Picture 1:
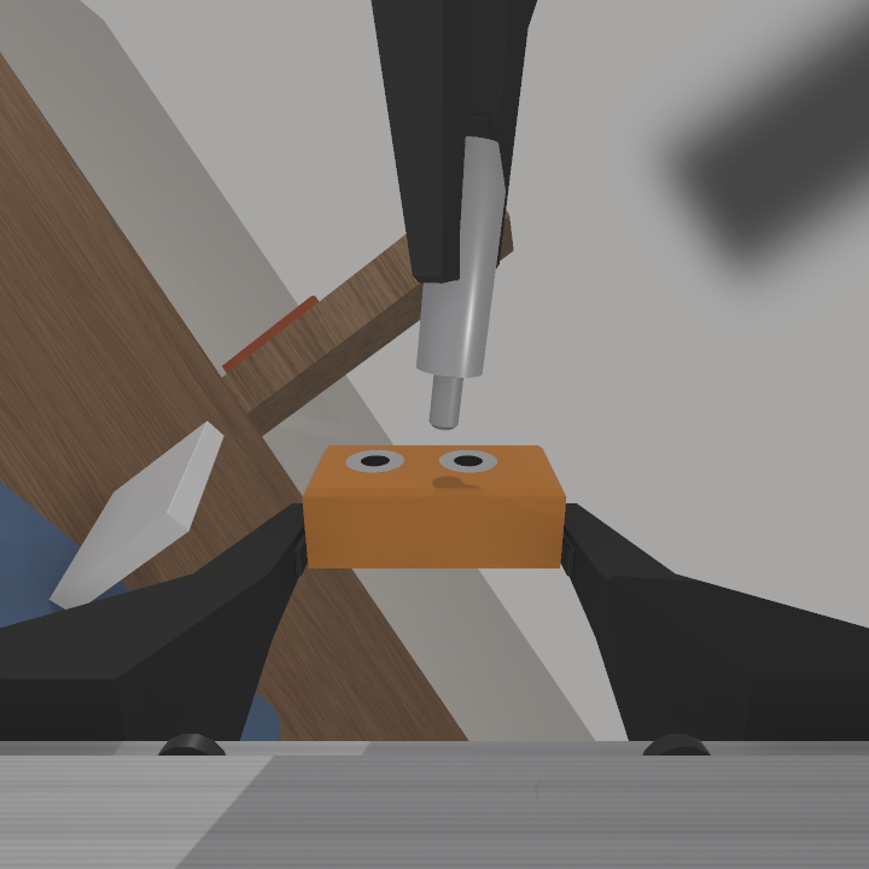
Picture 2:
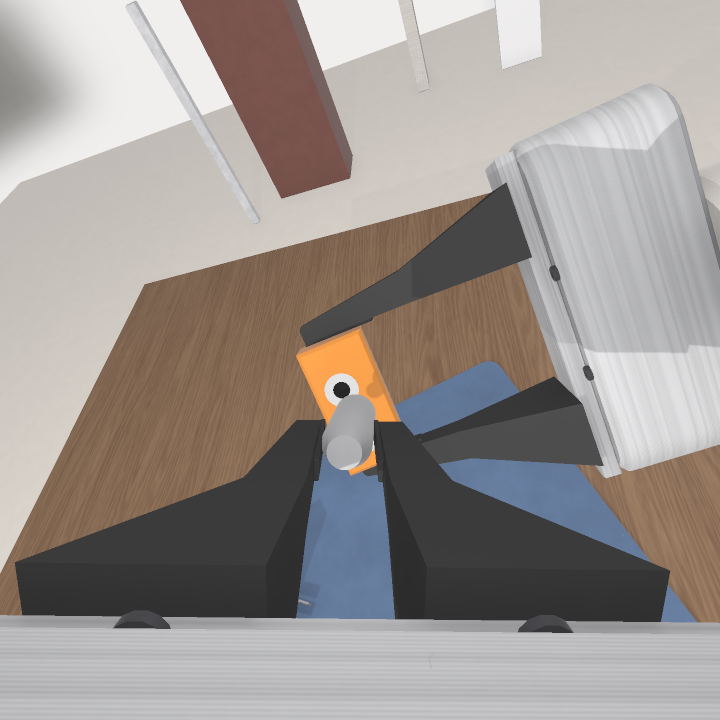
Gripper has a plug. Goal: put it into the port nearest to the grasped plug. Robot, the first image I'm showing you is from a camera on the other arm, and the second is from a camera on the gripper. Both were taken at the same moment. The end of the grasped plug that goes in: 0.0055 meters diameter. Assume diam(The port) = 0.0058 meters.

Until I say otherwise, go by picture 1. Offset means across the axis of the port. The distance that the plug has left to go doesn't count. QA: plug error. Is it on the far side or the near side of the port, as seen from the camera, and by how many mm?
Near side, 3.9 mm

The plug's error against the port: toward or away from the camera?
Toward

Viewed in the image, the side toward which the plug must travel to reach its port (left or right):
Right

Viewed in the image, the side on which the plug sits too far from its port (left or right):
Left

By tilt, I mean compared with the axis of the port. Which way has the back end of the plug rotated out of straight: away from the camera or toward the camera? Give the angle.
Away from the camera, 2°

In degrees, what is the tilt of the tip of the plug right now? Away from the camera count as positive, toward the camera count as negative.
-2°

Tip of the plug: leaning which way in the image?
Left
